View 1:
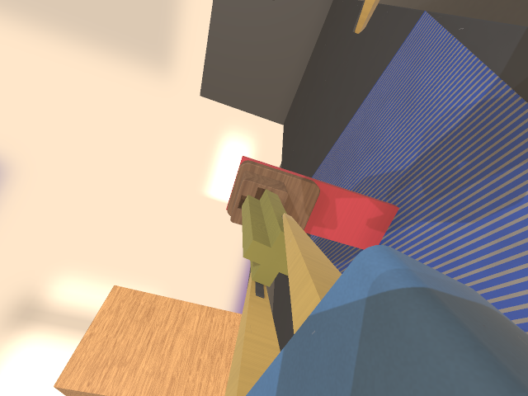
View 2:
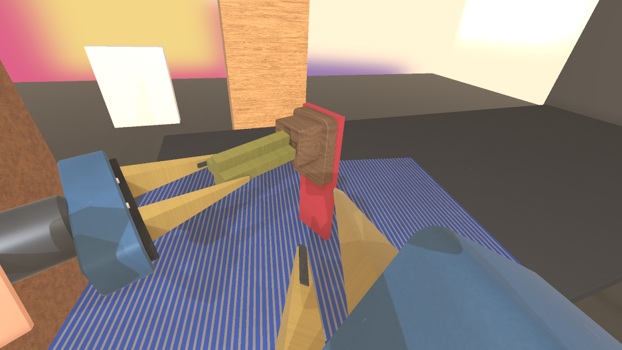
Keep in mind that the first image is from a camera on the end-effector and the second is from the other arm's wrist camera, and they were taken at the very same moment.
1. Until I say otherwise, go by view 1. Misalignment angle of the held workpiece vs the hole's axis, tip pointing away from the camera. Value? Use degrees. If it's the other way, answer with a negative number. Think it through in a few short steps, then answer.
If it were straight, the held workpiece would be seen about 23° from end-on
It's seen about 22° from end-on
Its rear end leans 23 - 22 = 1° toward the camera, so its tip points away from the camera
=> 1

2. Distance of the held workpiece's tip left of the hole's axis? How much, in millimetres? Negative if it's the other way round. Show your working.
Tip at (262, 208), hole at (258, 207)
Gap along the axis ≈ 3.4 mm
Pushed straight in, it lands at (262, 207)
Its miss has a component of 3.3 px right
Scale that way ≈ 0.98 px/mm
Offset = 3.3 / 0.98 = 3.4 mm
=> -3.4

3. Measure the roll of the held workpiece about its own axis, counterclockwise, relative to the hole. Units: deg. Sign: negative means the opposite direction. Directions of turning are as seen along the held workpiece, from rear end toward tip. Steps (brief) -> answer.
Across its tip, its midline runs from (244, 200) to (279, 216)
Matched to the hole, that would run from (243, 203) to (280, 213)
So it's rolled about 10° clockwise
=> -10

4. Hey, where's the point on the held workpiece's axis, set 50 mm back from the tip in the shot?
(267, 231)

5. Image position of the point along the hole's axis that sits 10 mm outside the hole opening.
(259, 211)

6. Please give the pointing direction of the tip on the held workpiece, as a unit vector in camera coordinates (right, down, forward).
[-0.10, -0.32, 0.94]

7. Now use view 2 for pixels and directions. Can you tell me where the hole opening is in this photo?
(286, 143)

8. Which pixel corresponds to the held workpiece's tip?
(285, 146)

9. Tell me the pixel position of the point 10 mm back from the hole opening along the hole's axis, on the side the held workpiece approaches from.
(280, 145)

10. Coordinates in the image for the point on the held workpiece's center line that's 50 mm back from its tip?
(250, 160)

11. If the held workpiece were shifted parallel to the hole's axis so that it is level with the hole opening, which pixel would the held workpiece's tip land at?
(287, 145)
